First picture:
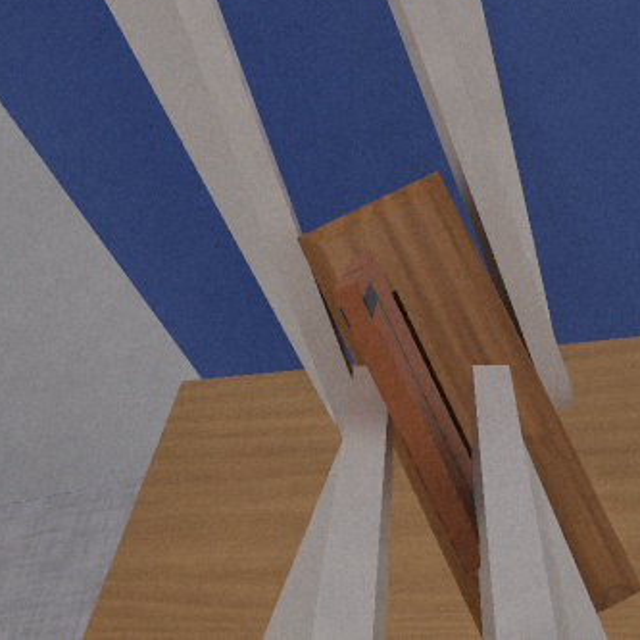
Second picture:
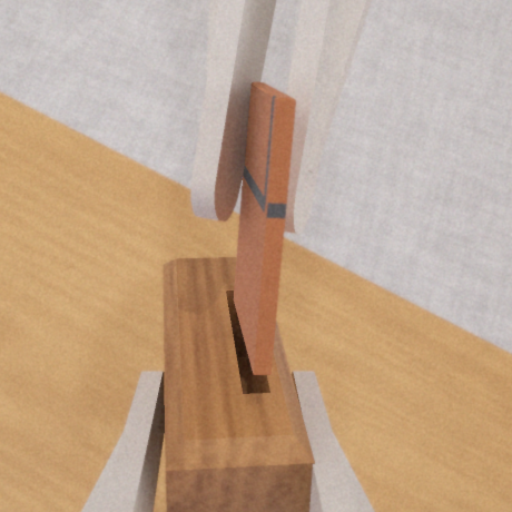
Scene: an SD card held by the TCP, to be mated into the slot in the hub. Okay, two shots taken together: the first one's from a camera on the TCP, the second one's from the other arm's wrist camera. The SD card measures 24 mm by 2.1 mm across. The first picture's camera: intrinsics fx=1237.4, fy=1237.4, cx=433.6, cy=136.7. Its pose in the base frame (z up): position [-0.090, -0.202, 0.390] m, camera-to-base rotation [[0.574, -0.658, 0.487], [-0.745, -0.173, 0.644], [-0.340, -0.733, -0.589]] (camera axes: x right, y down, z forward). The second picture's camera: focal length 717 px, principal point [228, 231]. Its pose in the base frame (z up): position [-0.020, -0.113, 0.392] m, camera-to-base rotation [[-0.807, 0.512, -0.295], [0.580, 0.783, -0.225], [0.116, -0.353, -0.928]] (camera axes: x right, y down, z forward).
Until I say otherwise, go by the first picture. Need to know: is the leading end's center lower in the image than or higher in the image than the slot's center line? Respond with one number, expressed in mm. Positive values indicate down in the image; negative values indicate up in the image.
-4.8
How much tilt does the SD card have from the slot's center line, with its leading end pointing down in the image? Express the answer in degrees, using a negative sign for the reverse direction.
-11
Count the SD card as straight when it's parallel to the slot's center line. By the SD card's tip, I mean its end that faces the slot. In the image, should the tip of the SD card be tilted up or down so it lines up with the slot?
down
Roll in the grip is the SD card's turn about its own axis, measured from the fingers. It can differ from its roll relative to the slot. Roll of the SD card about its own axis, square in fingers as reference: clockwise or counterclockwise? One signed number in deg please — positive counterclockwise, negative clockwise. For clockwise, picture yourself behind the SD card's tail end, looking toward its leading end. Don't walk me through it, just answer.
25
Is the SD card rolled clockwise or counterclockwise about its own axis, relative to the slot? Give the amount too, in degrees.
0 degrees
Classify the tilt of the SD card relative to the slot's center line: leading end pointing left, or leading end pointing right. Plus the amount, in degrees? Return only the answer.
1 degree left
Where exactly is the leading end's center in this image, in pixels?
[411, 359]
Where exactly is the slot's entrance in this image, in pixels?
[433, 406]
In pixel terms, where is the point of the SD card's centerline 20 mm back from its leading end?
[411, 397]
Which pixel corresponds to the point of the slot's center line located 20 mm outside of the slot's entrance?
[433, 409]
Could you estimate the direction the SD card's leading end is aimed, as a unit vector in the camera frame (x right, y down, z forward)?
[-0.02, 0.02, 1.00]
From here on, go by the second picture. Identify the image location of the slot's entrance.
[245, 336]
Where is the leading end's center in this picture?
[249, 333]
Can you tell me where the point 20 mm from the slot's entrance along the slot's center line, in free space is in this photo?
[249, 206]
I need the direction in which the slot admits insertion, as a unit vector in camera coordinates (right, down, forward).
[-0.02, 0.90, 0.44]
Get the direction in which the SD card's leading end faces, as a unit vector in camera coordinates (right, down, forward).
[-0.07, 0.96, 0.27]
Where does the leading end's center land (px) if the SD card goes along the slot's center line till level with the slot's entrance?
[249, 358]
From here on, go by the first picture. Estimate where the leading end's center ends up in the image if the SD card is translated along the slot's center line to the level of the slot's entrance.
[412, 360]
